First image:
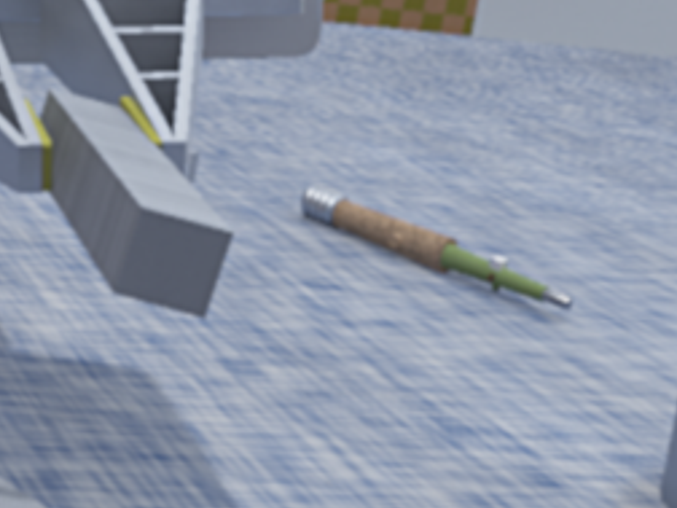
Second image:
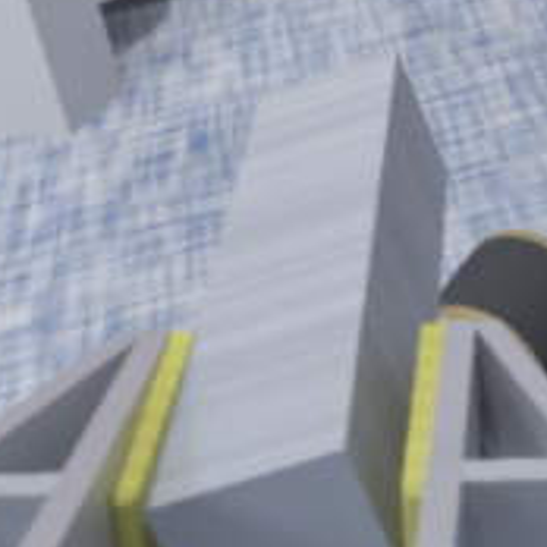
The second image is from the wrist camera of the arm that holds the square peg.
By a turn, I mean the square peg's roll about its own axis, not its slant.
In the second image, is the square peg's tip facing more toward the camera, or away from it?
away
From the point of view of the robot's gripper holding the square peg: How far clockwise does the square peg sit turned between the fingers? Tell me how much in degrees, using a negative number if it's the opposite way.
-17.7
